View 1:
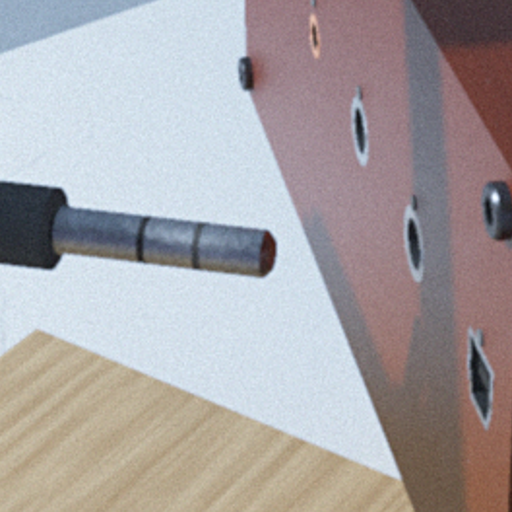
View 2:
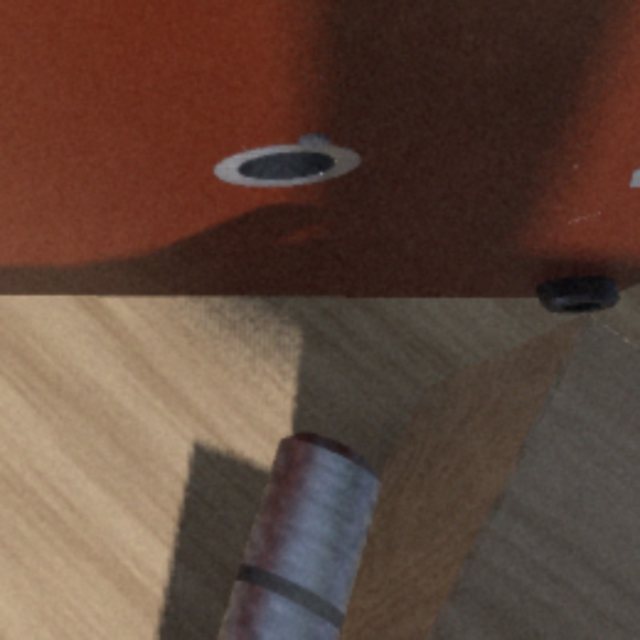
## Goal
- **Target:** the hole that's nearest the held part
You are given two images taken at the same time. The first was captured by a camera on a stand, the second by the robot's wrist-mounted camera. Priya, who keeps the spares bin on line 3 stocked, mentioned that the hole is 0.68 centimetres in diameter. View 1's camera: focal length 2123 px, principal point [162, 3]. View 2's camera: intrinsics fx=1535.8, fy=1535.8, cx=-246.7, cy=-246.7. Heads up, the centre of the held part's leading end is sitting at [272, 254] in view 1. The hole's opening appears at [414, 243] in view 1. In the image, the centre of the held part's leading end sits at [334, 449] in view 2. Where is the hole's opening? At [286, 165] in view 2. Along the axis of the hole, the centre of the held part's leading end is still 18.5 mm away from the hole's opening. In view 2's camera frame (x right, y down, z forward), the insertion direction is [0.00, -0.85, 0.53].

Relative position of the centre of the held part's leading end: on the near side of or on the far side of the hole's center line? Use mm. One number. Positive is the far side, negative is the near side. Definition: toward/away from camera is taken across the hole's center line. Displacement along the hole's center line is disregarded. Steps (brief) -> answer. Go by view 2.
View 2: tip at [334, 449], hole at [286, 165]
View 1: tip at [272, 254], hole at [414, 243]
Let g be the gap along the axis, d the offset away from view 2's camera, and s the offset to the right in view 2
s ≈ -0.2 mm
In view 2 it looks 17.7 mm out along the axis: 0.96 g + 0.28 d = 17.7
In view 1 it looks -0.6 mm across the axis (down is positive): 0.97 d + 0.24 s = -0.6
Solving: g = 18.6 mm, d = -0.6 mm
So: -0.6
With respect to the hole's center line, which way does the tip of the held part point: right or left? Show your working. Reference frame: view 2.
Tip at [334, 449]
10 mm back along its center line: [286, 607]
If it were straight, that would be at [366, 627]
The difference has a component of 75.4 px left
At about 17.16 px/mm, that's 75.4 / 17.16 = 4.4 mm
Its tail end leans asin(4.4 / 10) = 26° that way, so its tip points right
So: right
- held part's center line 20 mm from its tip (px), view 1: [125, 237]
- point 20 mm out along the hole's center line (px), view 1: [262, 260]
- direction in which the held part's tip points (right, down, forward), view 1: [0.95, 0.08, -0.31]
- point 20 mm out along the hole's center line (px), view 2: [342, 475]
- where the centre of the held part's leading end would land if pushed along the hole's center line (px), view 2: [282, 163]
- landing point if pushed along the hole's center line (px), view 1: [413, 239]
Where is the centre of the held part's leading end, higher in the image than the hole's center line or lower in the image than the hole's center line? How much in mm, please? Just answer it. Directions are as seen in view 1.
0.6 mm higher
